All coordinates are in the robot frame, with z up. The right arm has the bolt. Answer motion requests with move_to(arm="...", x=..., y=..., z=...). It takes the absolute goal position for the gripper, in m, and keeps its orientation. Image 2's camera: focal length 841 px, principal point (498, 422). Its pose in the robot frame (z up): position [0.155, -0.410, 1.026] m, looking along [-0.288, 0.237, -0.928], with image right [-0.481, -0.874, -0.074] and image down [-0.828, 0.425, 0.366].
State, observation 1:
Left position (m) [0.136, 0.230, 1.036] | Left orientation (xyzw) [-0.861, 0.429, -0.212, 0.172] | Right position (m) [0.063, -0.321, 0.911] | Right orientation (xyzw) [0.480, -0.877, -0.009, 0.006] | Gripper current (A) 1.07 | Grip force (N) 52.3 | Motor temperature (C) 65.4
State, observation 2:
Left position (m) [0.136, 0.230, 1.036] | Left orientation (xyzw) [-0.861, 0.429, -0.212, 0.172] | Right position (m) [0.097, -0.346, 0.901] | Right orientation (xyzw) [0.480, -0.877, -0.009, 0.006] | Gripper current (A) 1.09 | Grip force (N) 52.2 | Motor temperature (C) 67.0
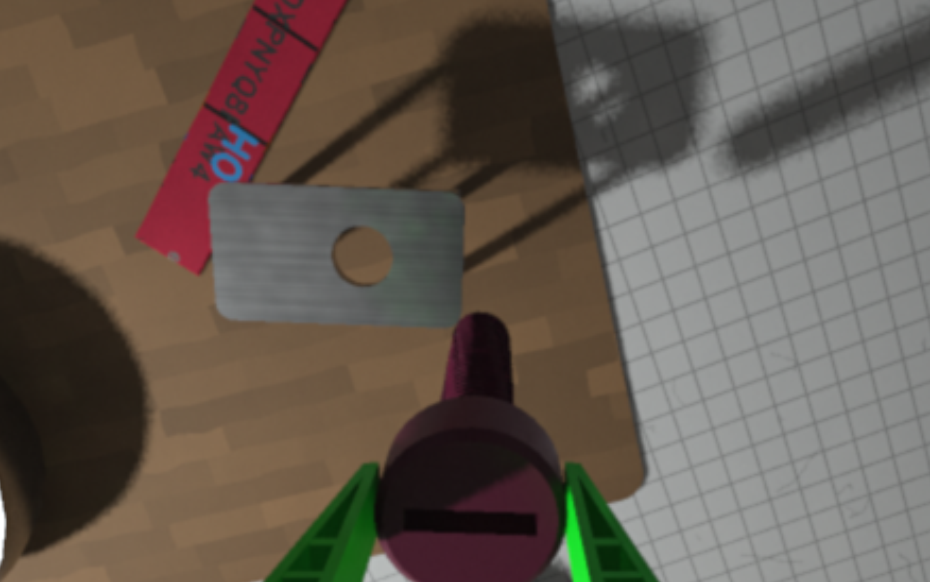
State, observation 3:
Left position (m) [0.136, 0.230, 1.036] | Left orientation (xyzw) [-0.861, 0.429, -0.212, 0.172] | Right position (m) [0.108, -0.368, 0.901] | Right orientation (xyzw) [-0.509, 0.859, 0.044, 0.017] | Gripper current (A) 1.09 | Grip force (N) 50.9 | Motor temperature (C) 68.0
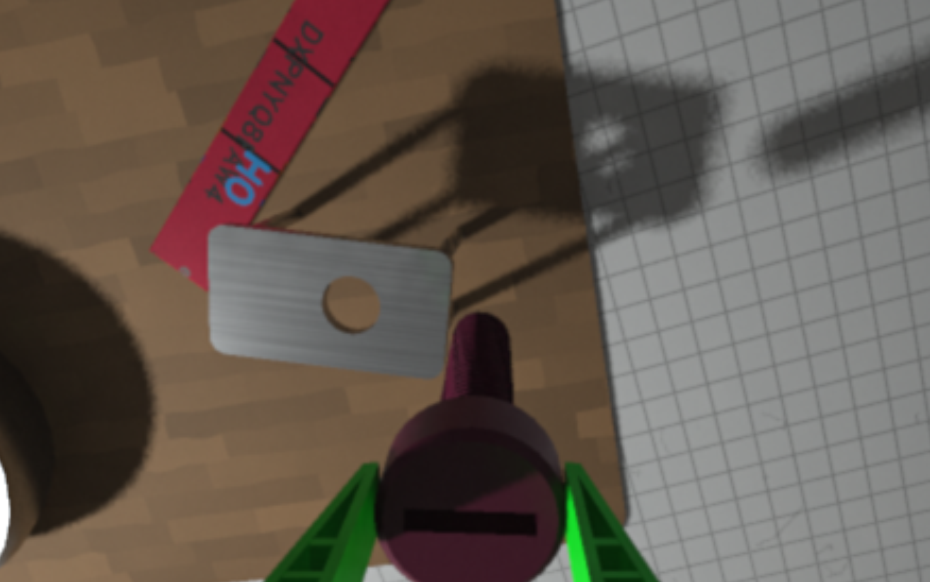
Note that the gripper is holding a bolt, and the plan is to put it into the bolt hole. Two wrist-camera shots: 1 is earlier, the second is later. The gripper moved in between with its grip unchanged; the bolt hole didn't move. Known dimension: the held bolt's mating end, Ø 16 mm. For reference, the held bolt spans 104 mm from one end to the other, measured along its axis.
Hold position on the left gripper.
move_to(arm="left", x=0.136, y=0.230, z=1.036)
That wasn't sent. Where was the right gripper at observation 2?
[0.097, -0.346, 0.901]
